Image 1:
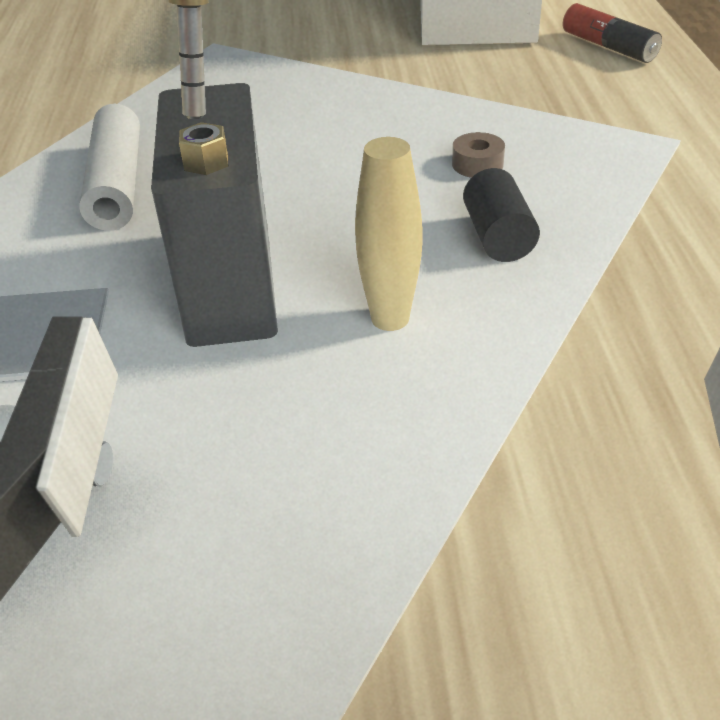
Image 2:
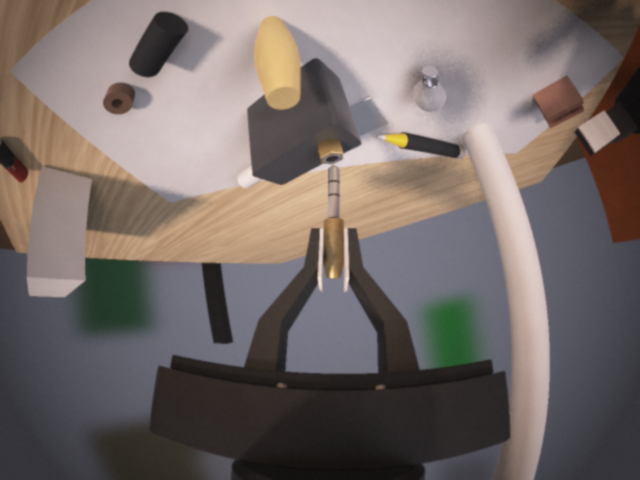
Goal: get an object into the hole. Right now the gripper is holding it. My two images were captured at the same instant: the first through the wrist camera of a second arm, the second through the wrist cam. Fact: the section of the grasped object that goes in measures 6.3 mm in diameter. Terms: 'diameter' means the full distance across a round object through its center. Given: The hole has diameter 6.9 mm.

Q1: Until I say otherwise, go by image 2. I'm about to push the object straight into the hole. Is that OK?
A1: Not yet. Tilt the object's back end 11.8 degrees right, pivoting on its tip. Shift the object 1.4 mm towards the camera. Then push it straight in.

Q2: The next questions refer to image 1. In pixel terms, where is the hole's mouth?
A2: (201, 133)

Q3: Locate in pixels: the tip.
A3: (194, 116)

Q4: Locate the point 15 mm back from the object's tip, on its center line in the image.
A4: (191, 61)

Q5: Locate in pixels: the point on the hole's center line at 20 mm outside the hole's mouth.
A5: (189, 64)

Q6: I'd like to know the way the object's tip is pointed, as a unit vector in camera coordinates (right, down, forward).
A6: [-0.05, 0.85, 0.52]

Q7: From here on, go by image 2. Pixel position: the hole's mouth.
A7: (332, 158)

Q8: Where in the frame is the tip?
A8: (333, 167)

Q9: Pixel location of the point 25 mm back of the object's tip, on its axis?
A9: (333, 211)

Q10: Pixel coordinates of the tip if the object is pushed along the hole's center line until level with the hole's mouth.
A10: (332, 160)

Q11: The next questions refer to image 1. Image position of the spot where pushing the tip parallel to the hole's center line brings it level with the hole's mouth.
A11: (197, 132)
